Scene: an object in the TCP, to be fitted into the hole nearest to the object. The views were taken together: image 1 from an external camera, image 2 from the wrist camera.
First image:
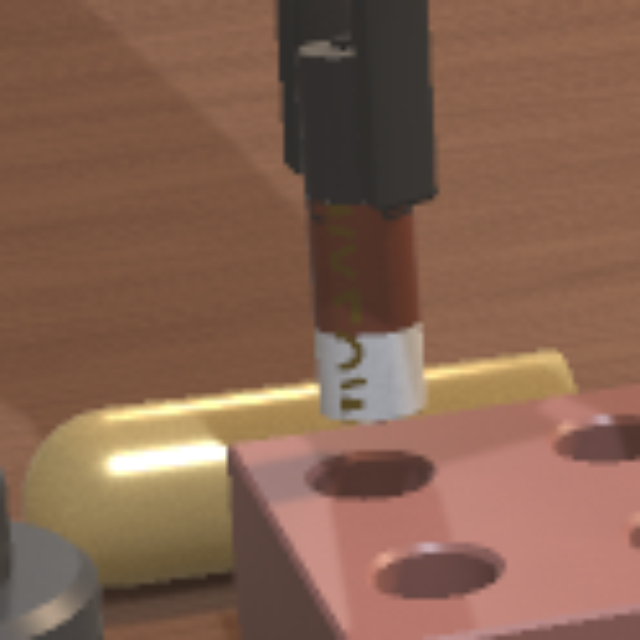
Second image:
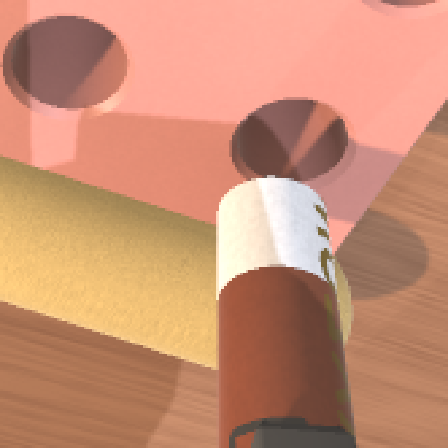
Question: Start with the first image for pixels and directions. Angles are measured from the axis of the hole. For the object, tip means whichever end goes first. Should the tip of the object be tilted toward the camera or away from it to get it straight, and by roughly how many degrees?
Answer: Away from the camera, 4.9°
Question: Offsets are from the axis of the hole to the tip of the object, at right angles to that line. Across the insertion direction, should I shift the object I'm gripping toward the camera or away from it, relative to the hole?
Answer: I should shift it toward the camera.
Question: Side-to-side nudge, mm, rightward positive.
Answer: -1 mm
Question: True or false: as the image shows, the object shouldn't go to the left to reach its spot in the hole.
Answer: False
